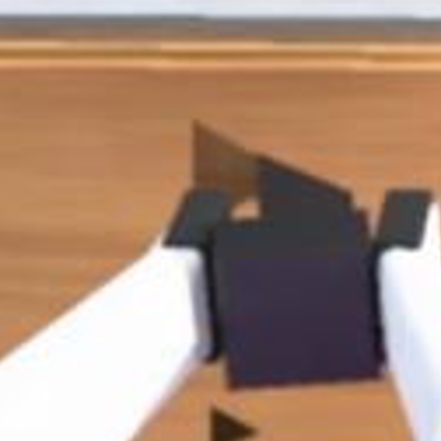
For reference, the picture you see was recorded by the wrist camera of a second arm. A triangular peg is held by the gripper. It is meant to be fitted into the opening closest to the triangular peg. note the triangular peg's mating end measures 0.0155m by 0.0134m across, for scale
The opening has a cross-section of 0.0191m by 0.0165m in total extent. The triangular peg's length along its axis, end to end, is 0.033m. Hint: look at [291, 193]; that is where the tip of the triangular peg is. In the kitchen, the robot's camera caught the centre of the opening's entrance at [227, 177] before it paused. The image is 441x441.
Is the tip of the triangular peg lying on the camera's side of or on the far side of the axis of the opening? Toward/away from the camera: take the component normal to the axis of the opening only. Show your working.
Tip at [291, 193], opening at [227, 177]
Gap along the axis ≈ 16.3 mm
Pushed straight in, it lands at [289, 148]
Its miss has a component of 28.8 px towards the camera
Scale that way ≈ 6.12 px/mm
Offset = 28.8 / 6.12 = 4.7 mm
Answer: camera's side

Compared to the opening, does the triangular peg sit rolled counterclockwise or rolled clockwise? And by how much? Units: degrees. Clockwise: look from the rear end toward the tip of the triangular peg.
5° counterclockwise

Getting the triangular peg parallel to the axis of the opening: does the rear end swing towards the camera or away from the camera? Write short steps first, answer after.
Tip at [291, 193]
30 mm back along its center line: [298, 309]
If it were straight, that would be at [296, 291]
The difference has a component of 18.4 px away from the camera
At about 6.97 px/mm, that's 18.4 / 6.97 = 2.6 mm
Its rear end leans asin(2.6 / 30) = 5° that way, so its tip points towards the camera
Answer: towards

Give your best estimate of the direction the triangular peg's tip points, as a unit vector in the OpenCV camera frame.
[0.01, -0.29, 0.96]
